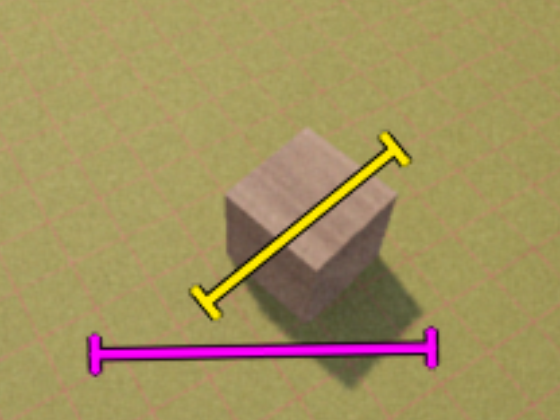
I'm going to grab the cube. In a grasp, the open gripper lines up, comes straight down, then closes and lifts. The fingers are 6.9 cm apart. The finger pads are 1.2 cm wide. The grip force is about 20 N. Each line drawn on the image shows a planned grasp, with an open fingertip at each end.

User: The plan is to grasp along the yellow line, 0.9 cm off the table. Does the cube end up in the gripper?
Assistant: Yes
